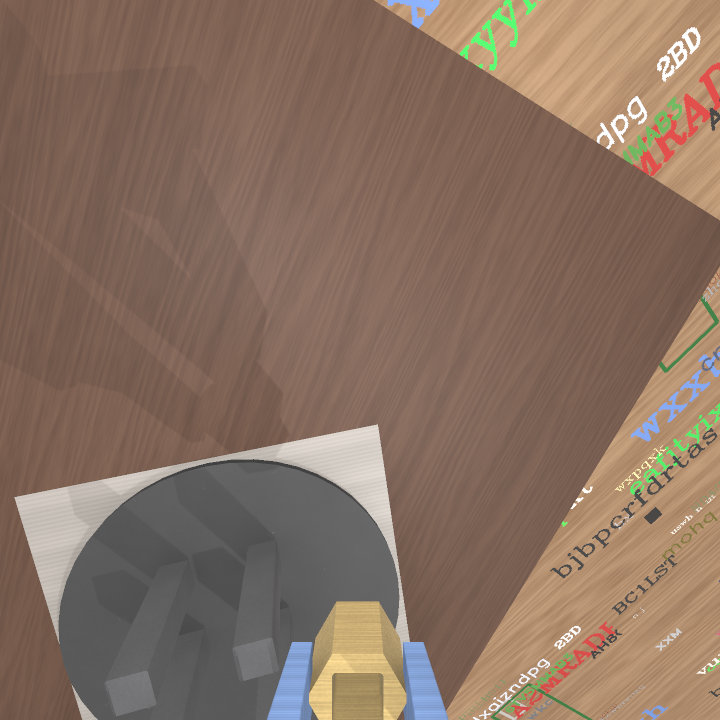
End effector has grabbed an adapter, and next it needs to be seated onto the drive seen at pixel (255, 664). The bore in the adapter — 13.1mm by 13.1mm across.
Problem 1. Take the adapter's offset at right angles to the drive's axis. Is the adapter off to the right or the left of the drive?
It's off to the right.
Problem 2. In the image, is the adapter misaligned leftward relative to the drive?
No
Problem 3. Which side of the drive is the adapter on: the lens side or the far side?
the lens side
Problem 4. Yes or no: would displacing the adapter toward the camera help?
No
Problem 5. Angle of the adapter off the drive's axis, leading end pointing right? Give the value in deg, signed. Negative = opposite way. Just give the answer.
9
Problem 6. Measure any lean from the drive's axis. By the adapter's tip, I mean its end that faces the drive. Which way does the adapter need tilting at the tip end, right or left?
Left
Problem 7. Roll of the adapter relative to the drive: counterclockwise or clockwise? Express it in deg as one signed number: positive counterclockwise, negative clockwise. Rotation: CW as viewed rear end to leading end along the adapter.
-9
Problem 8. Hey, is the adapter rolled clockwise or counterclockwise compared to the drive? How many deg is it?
clockwise, 9°
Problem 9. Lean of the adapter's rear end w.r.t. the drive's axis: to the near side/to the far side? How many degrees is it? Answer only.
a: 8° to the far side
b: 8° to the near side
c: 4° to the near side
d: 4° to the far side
b
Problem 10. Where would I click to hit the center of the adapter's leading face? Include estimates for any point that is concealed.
(357, 637)
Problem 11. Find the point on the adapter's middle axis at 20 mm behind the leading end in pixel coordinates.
(357, 687)
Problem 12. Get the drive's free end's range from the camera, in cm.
16.6 cm
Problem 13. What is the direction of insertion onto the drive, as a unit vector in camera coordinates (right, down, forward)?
[-0.17, -0.14, 0.98]
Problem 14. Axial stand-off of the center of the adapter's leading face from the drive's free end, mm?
5.8 mm
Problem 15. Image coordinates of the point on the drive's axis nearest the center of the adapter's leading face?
(254, 680)
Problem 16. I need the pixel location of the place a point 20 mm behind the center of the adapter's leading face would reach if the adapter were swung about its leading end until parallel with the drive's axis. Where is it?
(370, 696)
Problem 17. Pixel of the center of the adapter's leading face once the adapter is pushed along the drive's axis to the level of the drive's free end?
(354, 623)
